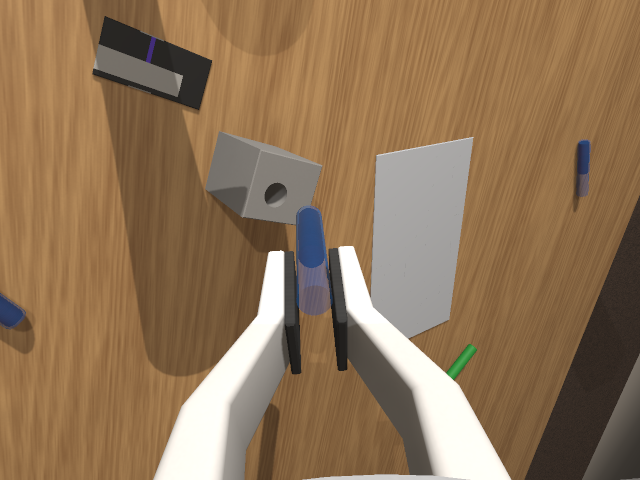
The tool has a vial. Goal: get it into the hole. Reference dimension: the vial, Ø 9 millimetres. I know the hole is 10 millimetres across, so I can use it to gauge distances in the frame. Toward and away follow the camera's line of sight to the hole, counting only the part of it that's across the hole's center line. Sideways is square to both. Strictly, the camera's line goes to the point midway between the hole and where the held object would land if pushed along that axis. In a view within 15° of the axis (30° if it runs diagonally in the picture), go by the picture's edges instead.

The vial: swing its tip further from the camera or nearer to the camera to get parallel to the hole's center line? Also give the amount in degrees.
22.7° nearer

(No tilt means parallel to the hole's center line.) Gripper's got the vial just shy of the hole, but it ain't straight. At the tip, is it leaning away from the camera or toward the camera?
Away

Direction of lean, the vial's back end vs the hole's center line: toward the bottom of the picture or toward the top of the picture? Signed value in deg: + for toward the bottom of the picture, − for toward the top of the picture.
19.8

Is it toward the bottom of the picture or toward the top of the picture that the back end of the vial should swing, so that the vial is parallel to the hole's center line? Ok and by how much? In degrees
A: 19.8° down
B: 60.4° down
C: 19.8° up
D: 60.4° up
C

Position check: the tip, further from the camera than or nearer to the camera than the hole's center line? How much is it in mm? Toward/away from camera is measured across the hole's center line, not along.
0 mm

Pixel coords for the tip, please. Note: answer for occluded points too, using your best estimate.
(308, 216)

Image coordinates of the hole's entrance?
(275, 195)

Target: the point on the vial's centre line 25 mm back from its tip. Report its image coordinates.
(311, 250)

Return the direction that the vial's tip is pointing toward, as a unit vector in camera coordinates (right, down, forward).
[-0.05, -0.46, 0.89]

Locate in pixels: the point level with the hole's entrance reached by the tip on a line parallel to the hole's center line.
(276, 196)
